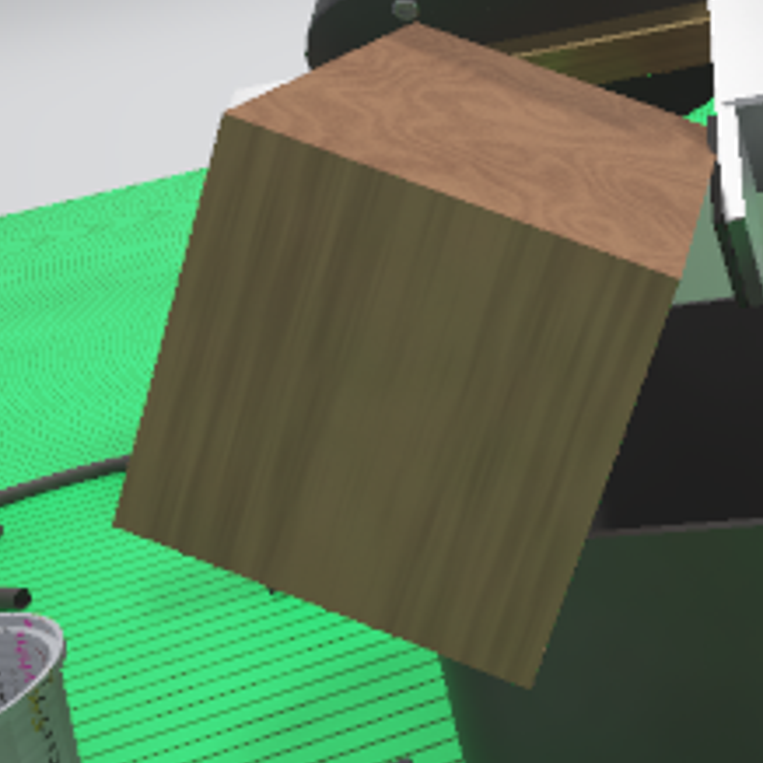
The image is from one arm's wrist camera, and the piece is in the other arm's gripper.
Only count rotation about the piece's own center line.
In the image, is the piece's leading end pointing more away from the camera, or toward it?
Toward
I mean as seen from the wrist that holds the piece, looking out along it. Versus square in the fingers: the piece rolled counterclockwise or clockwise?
Counterclockwise
